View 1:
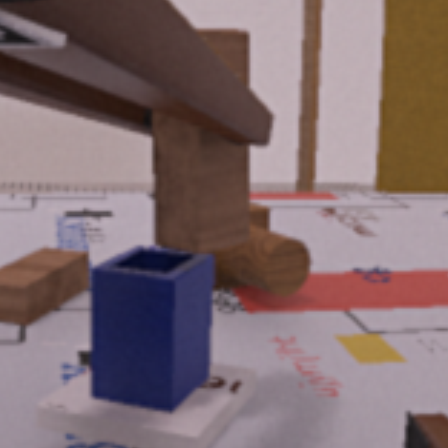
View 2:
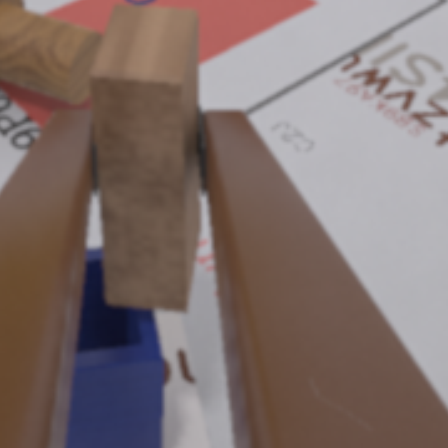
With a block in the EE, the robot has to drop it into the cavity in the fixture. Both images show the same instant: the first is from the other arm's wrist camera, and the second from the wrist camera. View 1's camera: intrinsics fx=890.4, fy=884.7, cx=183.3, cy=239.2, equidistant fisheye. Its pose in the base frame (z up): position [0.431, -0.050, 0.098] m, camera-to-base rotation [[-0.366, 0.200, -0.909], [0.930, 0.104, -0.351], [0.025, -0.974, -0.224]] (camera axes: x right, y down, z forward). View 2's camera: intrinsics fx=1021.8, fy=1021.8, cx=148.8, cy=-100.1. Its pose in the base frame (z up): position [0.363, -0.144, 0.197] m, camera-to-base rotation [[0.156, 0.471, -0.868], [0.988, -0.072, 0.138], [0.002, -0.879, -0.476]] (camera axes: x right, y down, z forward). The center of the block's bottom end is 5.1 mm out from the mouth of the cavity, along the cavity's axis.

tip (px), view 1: [202, 244]
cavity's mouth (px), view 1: [154, 260]
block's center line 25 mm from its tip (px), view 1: [201, 142]
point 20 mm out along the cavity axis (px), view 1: [155, 181]
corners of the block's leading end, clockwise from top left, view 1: [158, 247], [204, 235], [244, 241], [199, 254]
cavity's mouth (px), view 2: [92, 303]
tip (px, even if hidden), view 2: [156, 268]
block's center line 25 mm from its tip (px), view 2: [151, 166]
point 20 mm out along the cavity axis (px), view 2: [90, 223]
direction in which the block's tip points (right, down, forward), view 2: [0.03, 0.88, 0.48]
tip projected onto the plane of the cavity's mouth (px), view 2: [155, 287]
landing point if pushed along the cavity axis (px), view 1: [201, 264]
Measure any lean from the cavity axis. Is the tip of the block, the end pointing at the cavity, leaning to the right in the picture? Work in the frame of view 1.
Yes
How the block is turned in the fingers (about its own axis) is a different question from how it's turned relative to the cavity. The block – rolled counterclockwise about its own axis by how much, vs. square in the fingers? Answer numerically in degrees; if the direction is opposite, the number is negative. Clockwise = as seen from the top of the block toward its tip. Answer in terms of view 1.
-10
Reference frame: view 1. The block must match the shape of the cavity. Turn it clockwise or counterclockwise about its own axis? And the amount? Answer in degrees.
counterclockwise, 19°
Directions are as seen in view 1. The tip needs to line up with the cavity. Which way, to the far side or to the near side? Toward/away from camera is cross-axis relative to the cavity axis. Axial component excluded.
far side
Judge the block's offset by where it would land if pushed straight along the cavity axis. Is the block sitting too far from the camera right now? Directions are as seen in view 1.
No
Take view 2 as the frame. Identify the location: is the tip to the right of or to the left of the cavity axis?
right
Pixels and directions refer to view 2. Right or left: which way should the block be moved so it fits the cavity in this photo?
left
